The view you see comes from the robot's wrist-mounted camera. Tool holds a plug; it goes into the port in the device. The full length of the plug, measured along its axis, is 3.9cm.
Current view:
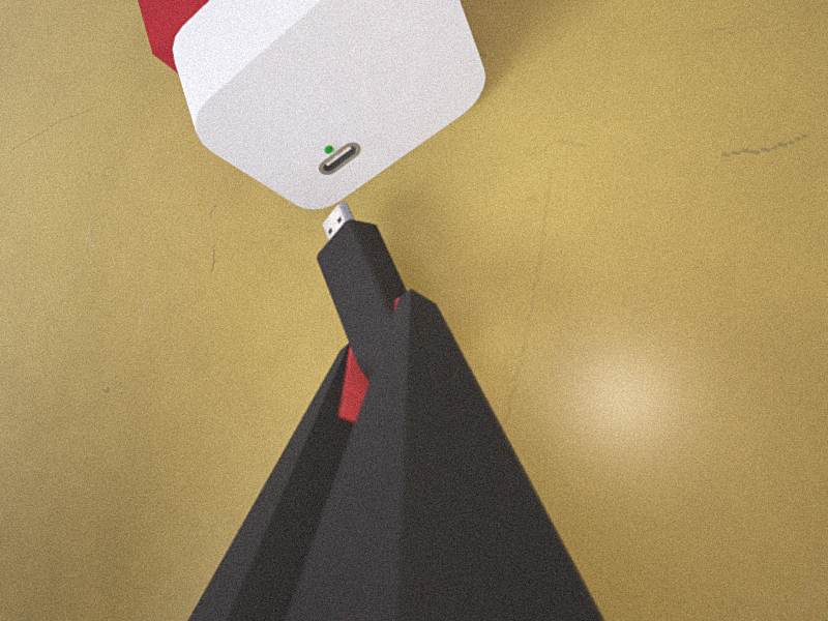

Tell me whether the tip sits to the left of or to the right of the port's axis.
Left
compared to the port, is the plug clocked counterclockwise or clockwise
counterclockwise
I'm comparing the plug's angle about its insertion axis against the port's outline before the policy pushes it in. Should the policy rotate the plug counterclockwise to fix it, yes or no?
No.
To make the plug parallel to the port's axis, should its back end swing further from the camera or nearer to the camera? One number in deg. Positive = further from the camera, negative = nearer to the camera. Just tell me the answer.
0
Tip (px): (334,214)
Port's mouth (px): (339,158)
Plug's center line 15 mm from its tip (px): (358,272)
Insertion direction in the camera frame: [-0.39, -0.85, 0.34]
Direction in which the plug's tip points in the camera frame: [-0.39, -0.85, 0.34]
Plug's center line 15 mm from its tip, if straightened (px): (358,272)
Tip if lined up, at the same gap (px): (357,199)
